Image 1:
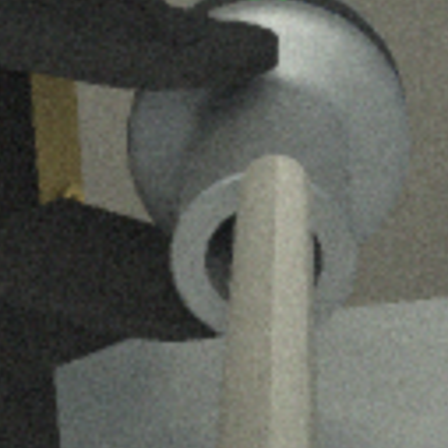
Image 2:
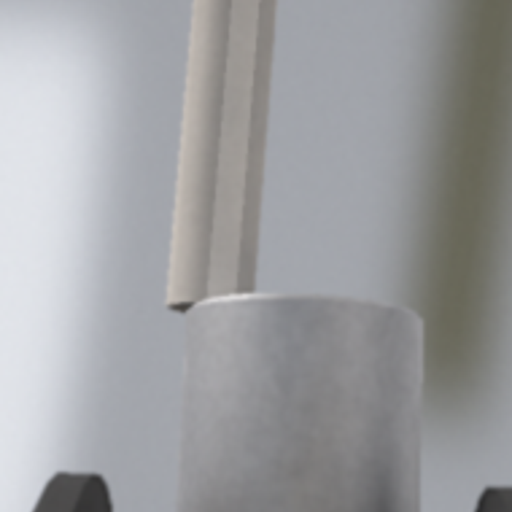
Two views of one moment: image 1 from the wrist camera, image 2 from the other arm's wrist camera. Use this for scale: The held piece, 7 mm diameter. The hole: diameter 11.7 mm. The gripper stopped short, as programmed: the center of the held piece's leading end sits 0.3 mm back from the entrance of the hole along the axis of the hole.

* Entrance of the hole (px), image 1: [263, 261]
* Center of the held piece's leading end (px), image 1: [275, 189]
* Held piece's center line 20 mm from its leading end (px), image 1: [272, 278]
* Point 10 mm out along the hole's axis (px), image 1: [262, 303]
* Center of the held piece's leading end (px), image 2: [209, 310]
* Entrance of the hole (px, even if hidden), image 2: [305, 314]
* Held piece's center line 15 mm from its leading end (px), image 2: [224, 130]
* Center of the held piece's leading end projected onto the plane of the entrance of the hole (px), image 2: [209, 313]
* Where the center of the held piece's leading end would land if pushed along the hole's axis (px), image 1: [275, 188]
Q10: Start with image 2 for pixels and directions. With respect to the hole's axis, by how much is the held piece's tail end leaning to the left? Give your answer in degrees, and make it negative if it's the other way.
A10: -1.7
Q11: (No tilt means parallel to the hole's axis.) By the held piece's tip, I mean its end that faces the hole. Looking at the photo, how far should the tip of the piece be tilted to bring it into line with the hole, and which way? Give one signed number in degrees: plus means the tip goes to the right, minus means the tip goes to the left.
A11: 1.7°
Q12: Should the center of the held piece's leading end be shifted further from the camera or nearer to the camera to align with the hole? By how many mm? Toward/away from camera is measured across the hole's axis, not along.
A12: 1.4 mm nearer
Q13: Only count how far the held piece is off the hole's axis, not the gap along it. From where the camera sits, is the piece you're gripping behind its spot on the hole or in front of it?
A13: Behind
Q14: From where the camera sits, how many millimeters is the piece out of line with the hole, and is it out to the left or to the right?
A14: 7.6 mm, to the left
